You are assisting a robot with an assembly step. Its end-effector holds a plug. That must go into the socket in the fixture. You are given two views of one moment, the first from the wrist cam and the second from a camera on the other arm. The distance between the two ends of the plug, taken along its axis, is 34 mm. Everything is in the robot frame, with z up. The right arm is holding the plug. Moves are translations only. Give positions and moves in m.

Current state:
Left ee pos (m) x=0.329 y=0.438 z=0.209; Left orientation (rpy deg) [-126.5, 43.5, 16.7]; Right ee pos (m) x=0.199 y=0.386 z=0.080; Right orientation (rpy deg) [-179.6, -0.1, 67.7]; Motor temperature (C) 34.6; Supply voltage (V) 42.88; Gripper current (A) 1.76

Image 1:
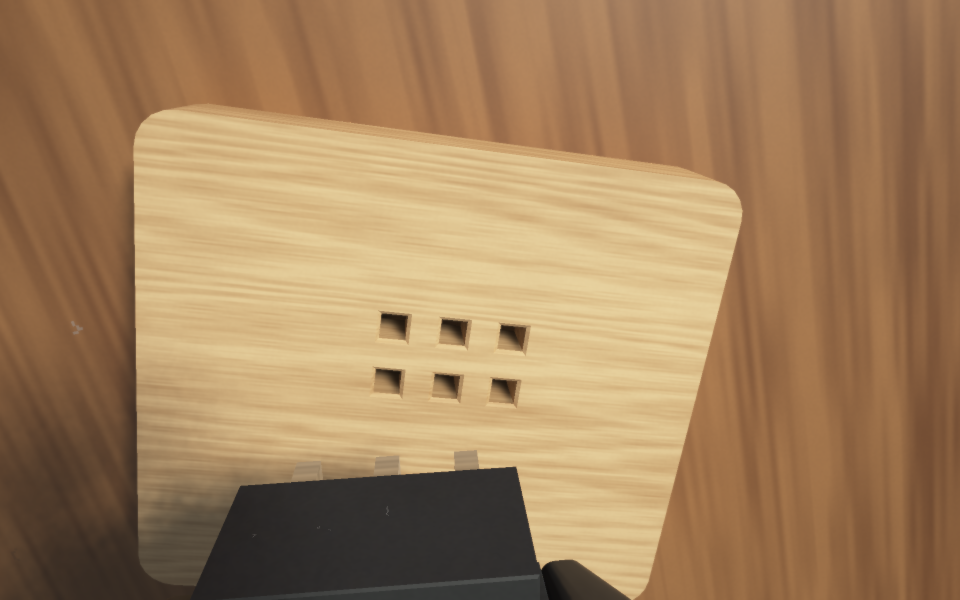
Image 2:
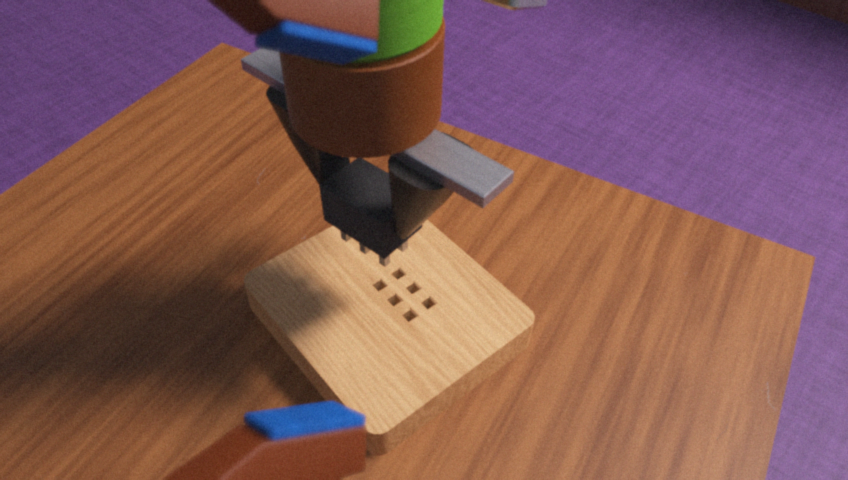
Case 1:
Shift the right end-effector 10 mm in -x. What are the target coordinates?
x=0.189 y=0.386 z=0.080
